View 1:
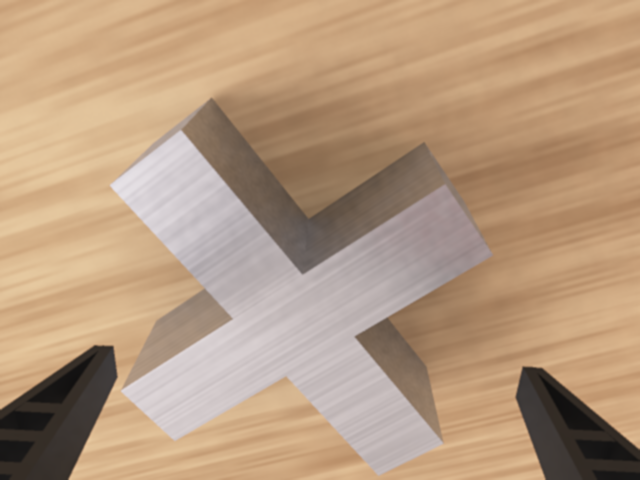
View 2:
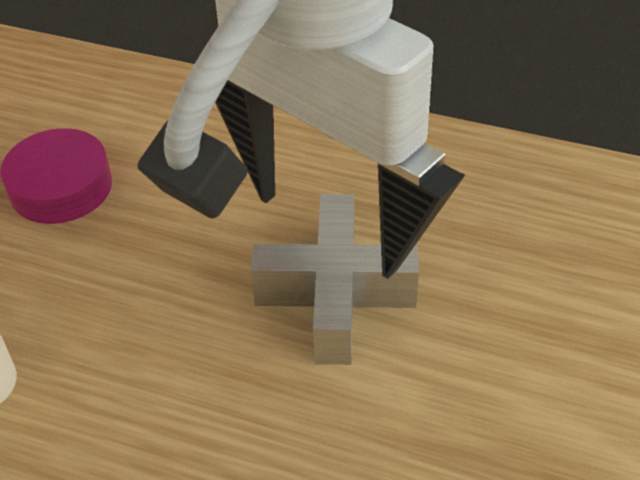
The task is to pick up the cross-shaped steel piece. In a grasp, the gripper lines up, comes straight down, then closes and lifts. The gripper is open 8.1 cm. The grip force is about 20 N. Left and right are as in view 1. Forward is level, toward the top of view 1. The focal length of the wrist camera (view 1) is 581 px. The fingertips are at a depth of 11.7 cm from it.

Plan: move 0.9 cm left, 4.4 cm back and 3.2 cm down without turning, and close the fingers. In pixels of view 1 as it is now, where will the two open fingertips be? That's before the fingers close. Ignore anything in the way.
[146, 419] and [432, 434]

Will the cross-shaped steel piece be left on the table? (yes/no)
yes
